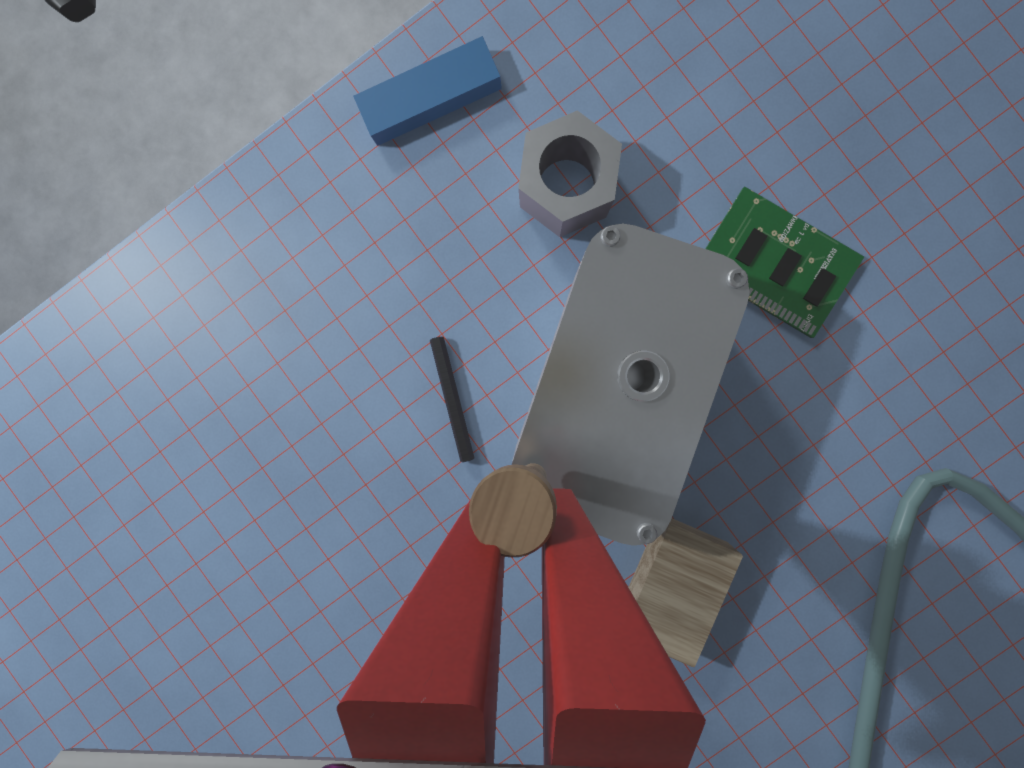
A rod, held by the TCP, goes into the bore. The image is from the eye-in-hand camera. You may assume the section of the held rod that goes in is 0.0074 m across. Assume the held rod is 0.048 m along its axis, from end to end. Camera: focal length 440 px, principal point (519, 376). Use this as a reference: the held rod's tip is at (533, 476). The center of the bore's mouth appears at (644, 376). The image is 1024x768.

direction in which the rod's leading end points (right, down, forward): [0.11, 0.10, 0.99]
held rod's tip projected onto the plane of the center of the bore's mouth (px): (533, 471)
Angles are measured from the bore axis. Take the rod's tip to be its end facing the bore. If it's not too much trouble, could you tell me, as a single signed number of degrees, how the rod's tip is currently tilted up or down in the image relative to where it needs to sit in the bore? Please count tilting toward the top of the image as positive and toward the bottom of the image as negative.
-6°
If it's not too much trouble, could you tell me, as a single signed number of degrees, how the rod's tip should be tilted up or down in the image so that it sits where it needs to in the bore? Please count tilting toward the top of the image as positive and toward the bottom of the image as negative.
+6°
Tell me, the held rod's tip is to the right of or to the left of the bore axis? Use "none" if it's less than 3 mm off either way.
left
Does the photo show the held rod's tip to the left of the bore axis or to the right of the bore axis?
left
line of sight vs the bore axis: 14°
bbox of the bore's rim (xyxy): [627, 359, 660, 392]
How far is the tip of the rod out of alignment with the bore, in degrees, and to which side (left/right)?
4 degrees, right
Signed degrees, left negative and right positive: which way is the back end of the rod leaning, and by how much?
-4°
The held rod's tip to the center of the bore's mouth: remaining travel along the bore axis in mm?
Hard to tell from nearly end-on: probably 0 to 11 mm. A look from the side would settle it.
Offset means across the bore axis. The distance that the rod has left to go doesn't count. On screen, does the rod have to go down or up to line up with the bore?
Up
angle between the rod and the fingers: 33°
